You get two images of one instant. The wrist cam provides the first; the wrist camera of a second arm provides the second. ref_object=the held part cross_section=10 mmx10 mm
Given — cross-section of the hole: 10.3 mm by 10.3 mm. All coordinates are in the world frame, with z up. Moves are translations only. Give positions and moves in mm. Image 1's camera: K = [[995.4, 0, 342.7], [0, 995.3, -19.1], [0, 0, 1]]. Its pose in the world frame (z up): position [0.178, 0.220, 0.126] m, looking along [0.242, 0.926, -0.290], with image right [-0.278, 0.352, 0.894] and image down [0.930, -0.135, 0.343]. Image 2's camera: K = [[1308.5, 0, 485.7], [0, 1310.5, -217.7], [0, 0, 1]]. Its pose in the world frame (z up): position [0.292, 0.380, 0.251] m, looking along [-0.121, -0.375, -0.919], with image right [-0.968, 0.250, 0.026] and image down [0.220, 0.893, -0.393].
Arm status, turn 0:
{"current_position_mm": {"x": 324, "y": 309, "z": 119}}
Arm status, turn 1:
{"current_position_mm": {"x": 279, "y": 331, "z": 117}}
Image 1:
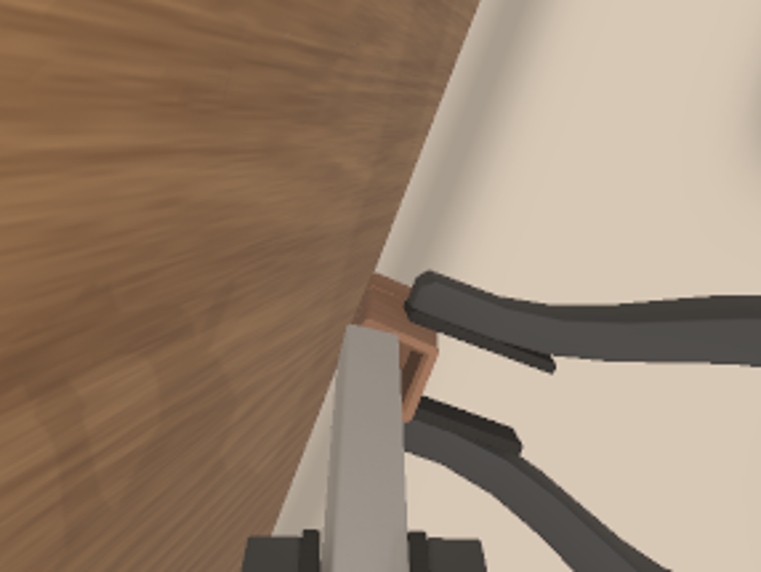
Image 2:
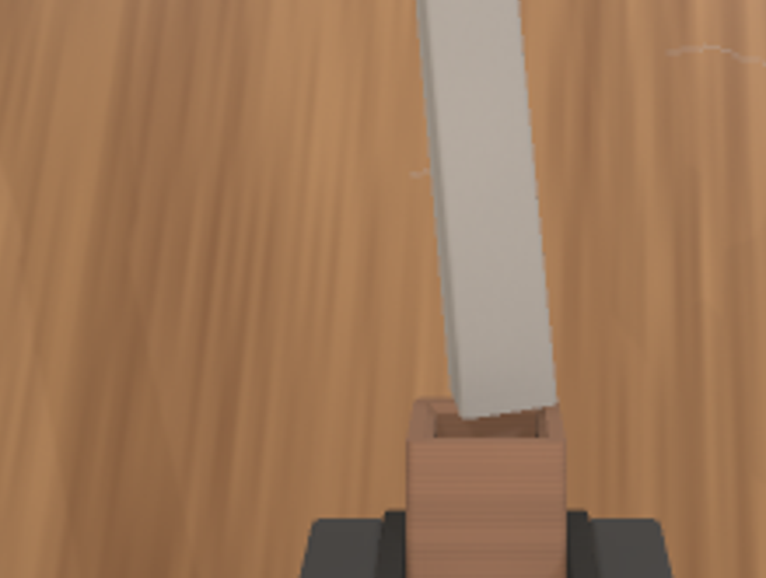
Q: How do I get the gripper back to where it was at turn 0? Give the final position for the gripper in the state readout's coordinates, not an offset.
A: {"x": 324, "y": 309, "z": 119}
